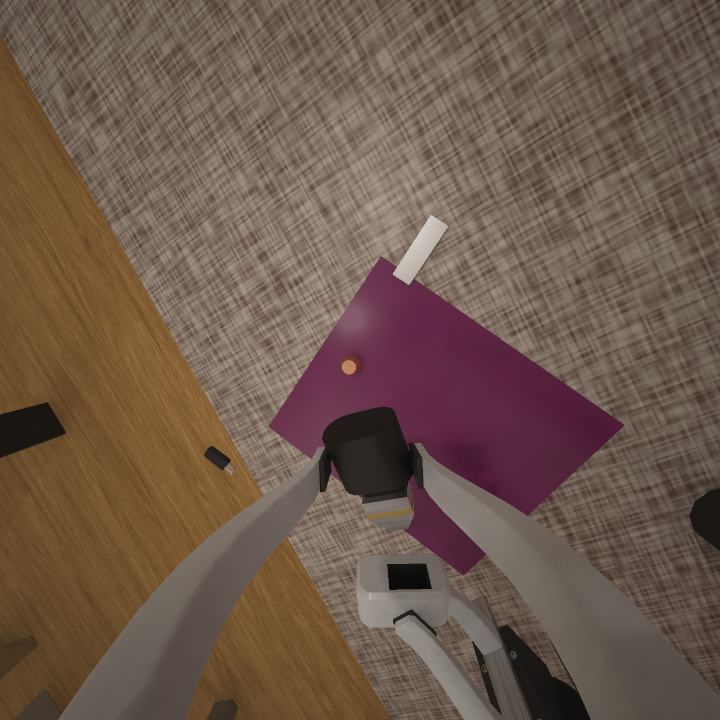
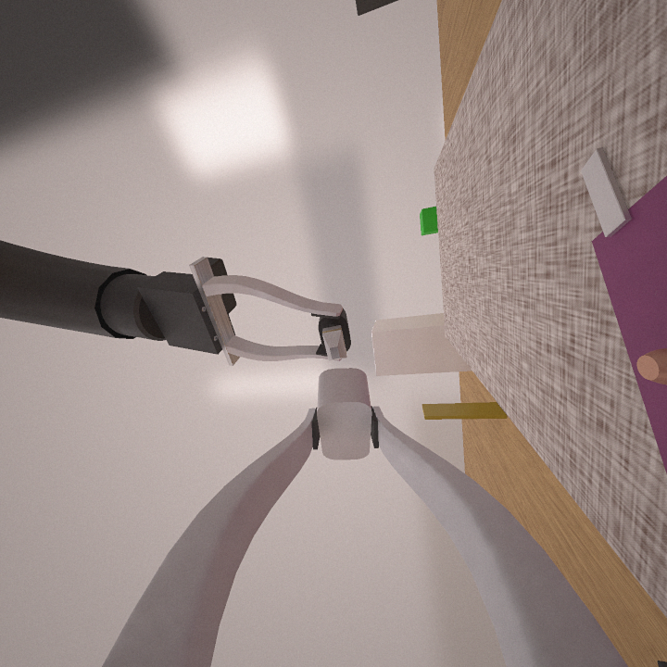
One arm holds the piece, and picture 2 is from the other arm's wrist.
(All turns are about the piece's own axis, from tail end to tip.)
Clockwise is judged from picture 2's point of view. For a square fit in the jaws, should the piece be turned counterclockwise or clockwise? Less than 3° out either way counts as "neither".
clockwise

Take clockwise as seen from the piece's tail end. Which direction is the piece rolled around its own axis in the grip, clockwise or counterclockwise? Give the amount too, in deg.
9° clockwise
